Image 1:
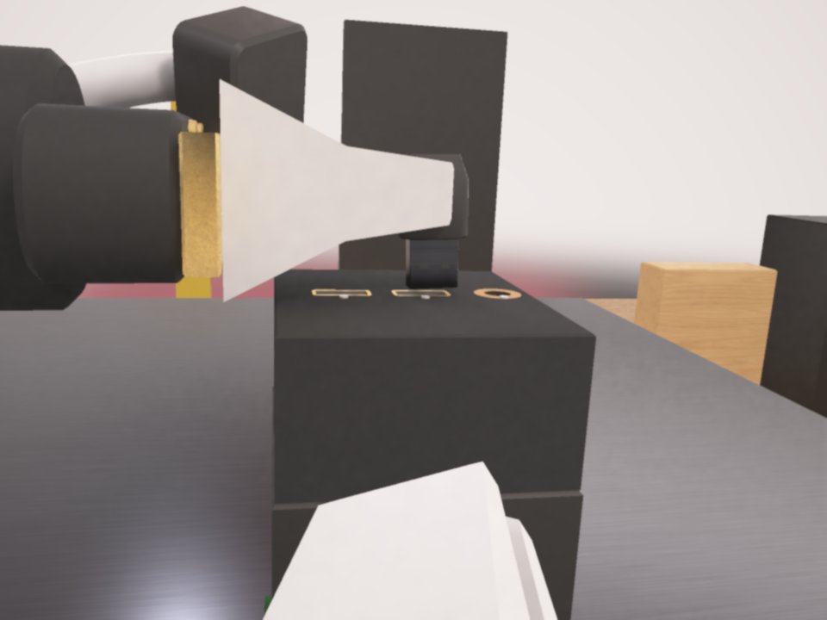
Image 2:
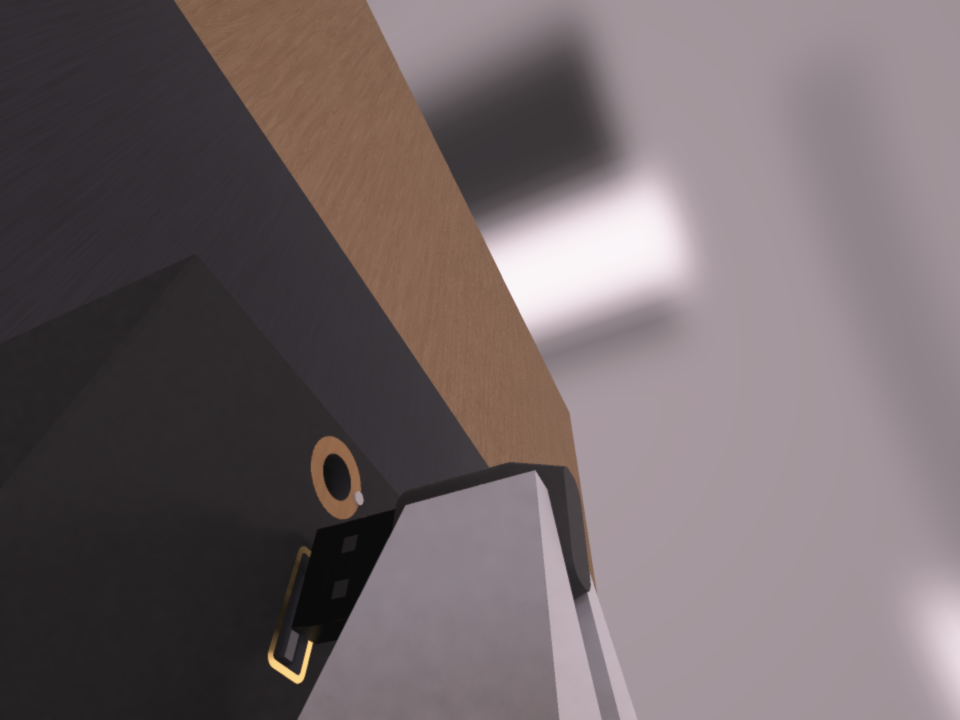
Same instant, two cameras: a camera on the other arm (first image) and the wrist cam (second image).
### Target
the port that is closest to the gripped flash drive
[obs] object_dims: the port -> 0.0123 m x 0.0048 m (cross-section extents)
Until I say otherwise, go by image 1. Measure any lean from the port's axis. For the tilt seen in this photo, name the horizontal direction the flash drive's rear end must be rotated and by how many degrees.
Right, 2°
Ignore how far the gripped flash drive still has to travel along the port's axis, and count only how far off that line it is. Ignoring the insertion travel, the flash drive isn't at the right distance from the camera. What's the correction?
Bring it closer to the camera.
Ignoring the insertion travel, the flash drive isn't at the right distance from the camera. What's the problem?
It's too far from the camera.
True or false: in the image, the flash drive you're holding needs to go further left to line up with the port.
True
